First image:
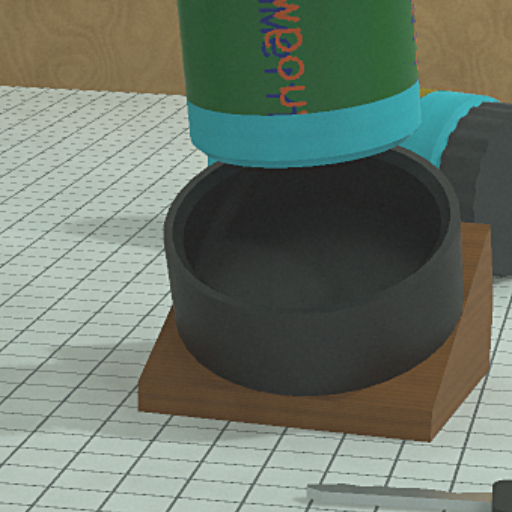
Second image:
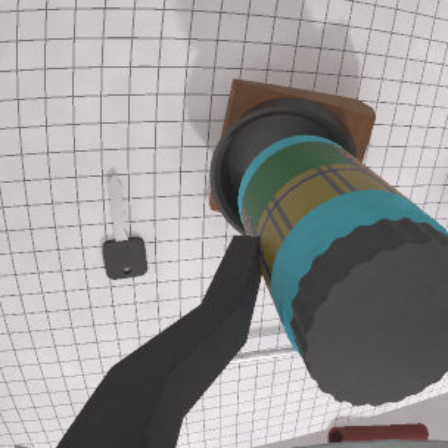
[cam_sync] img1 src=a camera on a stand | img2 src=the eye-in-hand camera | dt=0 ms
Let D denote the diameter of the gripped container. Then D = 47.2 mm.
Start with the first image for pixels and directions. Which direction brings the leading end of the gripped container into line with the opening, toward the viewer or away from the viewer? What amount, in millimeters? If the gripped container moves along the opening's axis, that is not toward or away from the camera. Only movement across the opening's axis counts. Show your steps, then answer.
The first image: leading end at (306,137), opening at (310,219)
The second image: leading end at (300,195), opening at (283,181)
Let g be the gap along the axis, d the offset away from the first image's camera, and s the offset to the right in the first image
s ≈ 0.8 mm
In the first image it looks 16.8 mm out along the axis: 0.8 g + 0.6 d = 16.8
In the second image it looks 7.7 mm across the axis (right is positive): 0.92 d + 0.39 s = 7.7
Solving: g = 15.0 mm, d = 8.0 mm
Answer: toward, 8.0 mm
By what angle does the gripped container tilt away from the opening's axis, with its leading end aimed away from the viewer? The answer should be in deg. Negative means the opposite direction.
-20
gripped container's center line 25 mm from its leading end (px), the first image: (296,17)
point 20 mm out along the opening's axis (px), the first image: (302,140)
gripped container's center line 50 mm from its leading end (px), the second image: (346,257)
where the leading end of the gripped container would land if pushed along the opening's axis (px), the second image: (303,182)
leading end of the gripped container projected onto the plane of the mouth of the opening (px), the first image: (312,196)
